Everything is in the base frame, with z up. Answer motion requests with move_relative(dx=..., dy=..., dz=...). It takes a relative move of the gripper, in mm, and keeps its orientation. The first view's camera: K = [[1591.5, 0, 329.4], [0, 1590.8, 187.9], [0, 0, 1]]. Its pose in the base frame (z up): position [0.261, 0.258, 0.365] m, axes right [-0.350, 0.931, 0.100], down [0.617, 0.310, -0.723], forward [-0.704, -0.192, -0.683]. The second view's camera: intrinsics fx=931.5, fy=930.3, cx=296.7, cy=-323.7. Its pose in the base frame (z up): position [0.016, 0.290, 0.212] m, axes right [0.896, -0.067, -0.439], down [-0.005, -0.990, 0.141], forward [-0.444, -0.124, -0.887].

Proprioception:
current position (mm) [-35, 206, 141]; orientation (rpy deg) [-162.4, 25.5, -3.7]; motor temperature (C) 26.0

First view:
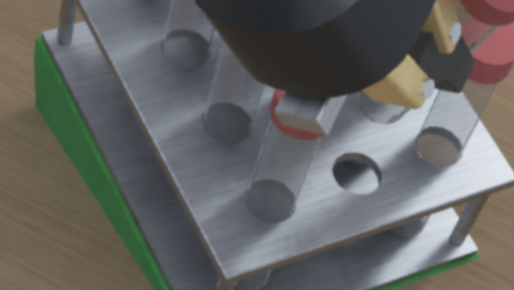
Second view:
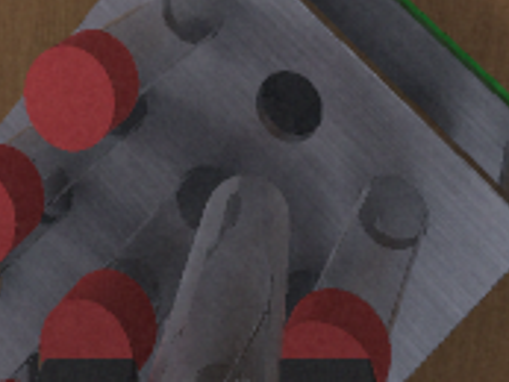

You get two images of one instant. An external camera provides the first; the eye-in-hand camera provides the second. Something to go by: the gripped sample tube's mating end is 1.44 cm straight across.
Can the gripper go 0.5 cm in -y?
move_relative(dx=0, dy=-5, dz=0)
